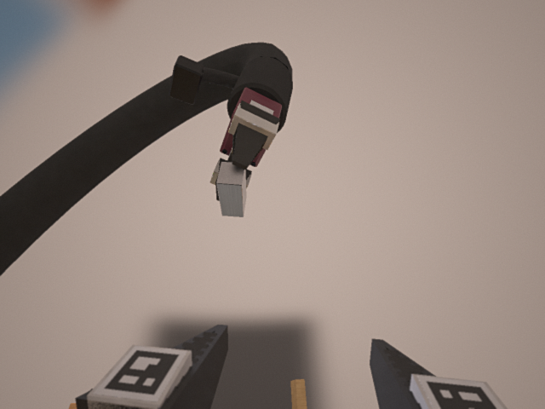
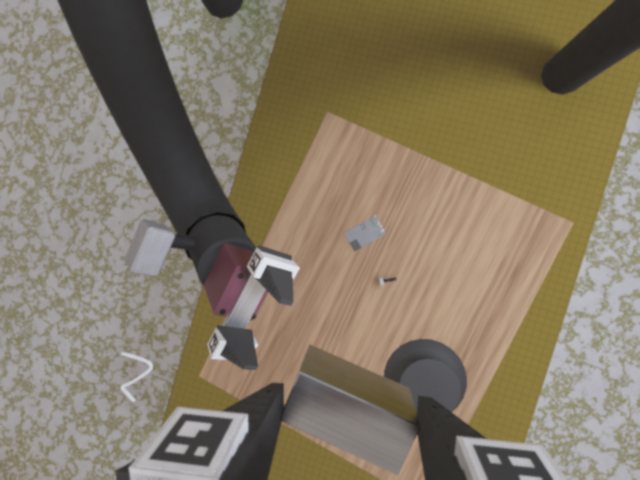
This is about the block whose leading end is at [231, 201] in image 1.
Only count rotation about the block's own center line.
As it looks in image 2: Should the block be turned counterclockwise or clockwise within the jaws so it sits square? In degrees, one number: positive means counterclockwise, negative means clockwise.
20
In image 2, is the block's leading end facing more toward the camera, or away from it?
away
